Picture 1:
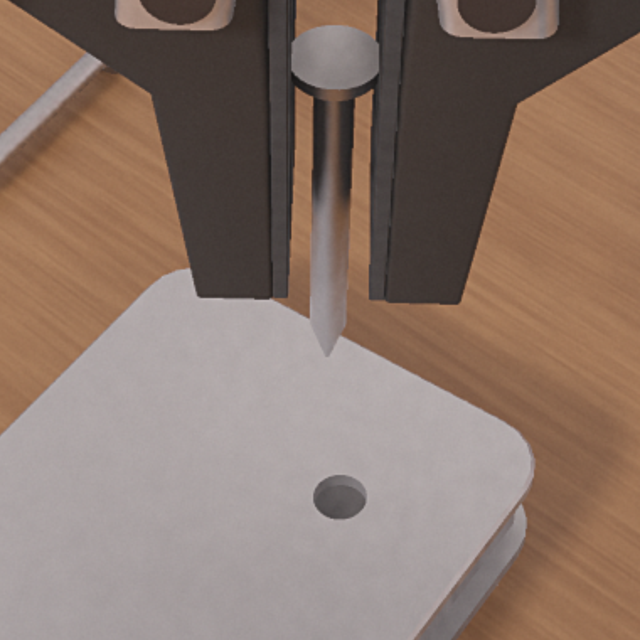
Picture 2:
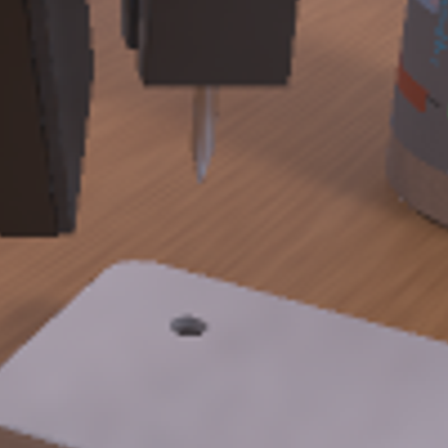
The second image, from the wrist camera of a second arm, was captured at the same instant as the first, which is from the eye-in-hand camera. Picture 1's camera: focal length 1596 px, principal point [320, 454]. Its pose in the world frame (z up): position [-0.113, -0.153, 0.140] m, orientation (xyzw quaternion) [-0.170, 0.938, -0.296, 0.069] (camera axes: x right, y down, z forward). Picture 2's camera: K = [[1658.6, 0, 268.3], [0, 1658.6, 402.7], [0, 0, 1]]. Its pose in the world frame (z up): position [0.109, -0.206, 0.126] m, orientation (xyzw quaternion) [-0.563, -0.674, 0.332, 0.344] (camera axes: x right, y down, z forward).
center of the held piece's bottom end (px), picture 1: [327, 355]
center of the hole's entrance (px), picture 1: [340, 497]
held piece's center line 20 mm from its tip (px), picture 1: [331, 186]
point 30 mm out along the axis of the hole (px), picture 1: [333, 289]
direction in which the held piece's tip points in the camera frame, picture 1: [-0.01, 0.58, 0.82]
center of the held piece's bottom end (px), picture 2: [200, 182]
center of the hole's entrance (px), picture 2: [188, 326]
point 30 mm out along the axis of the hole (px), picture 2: [204, 117]
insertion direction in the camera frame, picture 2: [-0.09, 0.83, 0.54]
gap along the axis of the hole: 21.6 mm
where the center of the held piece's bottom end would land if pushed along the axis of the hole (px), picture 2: [189, 329]
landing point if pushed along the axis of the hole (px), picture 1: [332, 496]
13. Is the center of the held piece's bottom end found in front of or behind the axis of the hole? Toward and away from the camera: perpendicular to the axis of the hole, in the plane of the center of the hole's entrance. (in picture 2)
in front
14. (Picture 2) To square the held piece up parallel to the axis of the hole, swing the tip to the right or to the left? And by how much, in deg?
left, 1°
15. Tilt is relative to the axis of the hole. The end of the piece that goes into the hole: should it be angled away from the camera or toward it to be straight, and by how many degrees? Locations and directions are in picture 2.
Away from the camera, 2°
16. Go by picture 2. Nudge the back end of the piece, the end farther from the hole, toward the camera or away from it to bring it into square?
Toward the camera
